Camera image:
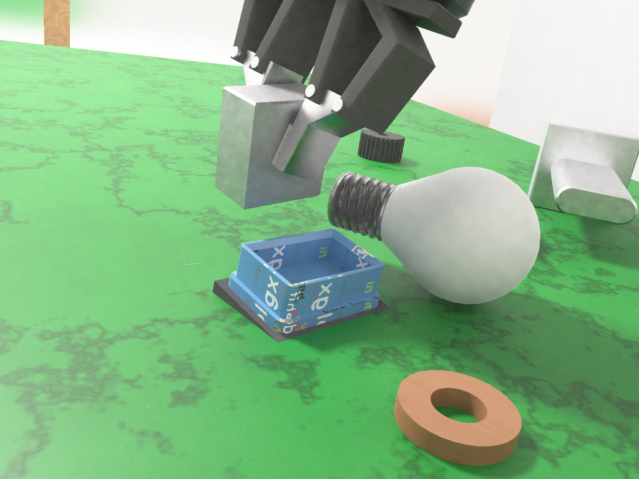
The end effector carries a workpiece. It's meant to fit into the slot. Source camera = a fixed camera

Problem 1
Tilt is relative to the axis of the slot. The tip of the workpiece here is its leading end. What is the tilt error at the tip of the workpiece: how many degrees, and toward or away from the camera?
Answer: 2° away from the camera
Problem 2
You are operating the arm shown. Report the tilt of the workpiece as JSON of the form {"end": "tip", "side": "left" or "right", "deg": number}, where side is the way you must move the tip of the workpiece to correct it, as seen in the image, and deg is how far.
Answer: {"end": "tip", "side": "left", "deg": 4}
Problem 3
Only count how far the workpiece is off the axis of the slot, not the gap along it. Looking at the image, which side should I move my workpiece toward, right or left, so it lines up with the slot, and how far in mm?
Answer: Right, 22.6 mm
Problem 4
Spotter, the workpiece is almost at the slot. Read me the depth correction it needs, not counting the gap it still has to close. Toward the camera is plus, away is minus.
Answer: +29.0 mm
